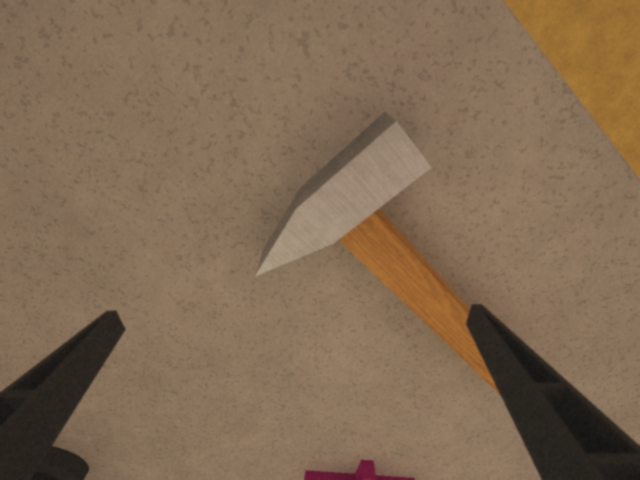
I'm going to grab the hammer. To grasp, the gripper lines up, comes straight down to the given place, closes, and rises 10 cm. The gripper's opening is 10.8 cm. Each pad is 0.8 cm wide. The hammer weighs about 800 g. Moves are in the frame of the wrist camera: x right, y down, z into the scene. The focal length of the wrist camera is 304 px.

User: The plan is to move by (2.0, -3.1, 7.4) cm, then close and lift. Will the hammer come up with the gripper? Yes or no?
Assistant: No

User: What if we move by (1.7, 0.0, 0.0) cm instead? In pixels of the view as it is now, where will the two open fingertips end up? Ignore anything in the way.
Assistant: (176, 320) and (524, 314)

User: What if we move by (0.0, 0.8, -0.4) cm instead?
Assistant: (112, 351) and (475, 345)

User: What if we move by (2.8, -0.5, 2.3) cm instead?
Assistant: (230, 291) and (510, 286)

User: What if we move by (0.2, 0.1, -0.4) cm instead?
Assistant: (116, 328) and (481, 322)
